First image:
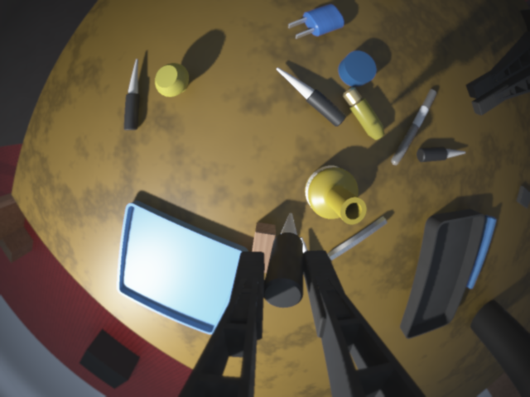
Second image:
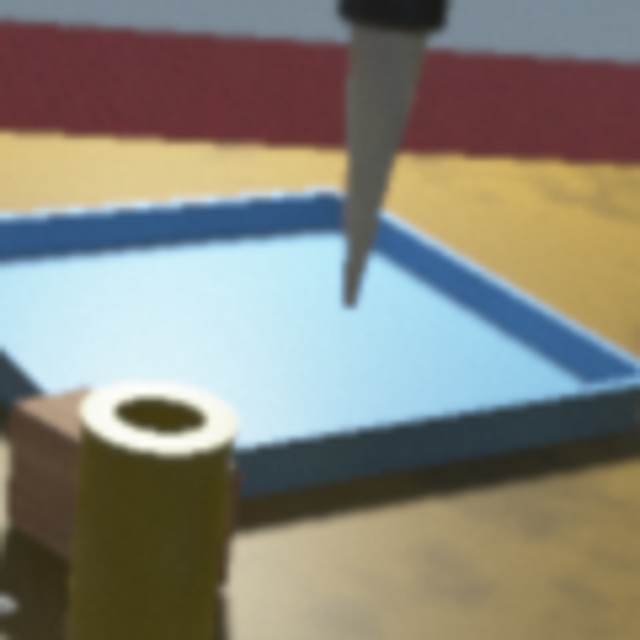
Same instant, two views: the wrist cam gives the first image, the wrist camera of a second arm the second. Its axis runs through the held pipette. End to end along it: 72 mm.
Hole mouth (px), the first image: (353, 211)
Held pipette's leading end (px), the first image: (290, 214)
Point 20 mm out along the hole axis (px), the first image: (365, 221)
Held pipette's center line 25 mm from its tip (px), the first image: (289, 233)
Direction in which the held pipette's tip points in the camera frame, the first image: [0.14, -0.33, 0.94]
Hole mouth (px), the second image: (160, 415)
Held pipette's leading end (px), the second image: (348, 307)
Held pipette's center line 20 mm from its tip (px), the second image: (370, 158)
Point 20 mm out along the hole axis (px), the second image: (176, 255)
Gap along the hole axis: 3 mm
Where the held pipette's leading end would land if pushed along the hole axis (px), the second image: (345, 327)
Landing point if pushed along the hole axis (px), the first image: (290, 213)

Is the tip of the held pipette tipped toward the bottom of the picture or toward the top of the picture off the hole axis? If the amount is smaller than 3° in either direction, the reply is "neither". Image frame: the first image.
Up

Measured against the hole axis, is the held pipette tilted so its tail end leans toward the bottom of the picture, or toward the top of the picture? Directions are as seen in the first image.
Down

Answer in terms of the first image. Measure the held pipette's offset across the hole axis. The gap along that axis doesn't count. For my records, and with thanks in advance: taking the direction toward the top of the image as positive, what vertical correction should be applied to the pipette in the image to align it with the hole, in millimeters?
+1 mm

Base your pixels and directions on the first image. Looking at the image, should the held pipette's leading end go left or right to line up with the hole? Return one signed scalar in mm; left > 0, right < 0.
-42

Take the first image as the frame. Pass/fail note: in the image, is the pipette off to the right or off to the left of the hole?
Off to the left

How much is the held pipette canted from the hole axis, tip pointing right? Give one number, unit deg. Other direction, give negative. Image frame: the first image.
7

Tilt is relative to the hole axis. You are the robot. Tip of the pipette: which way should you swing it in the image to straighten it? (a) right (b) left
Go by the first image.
b
